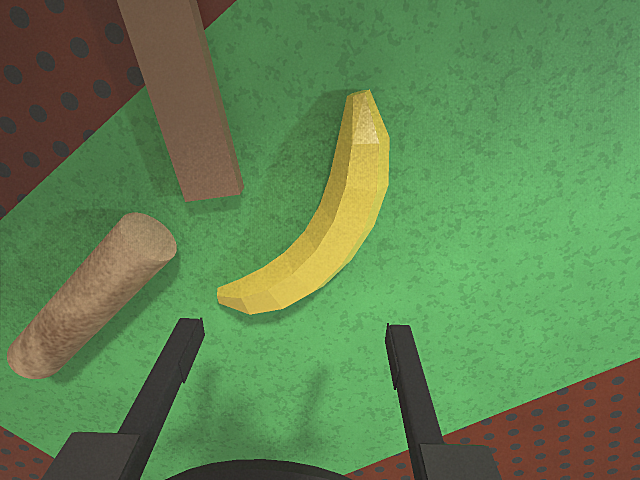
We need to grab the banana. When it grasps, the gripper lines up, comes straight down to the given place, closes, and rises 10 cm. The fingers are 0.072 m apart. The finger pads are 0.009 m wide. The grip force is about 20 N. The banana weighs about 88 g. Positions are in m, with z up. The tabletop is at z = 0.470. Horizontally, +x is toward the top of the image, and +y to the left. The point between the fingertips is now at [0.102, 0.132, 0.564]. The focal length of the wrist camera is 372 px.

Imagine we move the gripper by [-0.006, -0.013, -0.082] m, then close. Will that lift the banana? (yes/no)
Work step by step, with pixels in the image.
Open fingertips: [267, 242] and [388, 245]
Their height above the table: 0.012 m
Way in: clear.
The fingers overlap it by 0.017 m from their tips.
Width at the pads: 0.045 m
Once gripped, the pads press on it about 10° from head-on.
Weight: about 88 g
Center of mass: [316, 237], 0.008 m horizontally from the middle of where it's gripped
The pads can hold that.
Answer: yes

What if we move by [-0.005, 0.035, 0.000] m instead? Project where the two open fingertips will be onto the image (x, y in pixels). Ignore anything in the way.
[120, 334] and [298, 339]

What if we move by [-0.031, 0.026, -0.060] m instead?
[198, 297] and [322, 300]
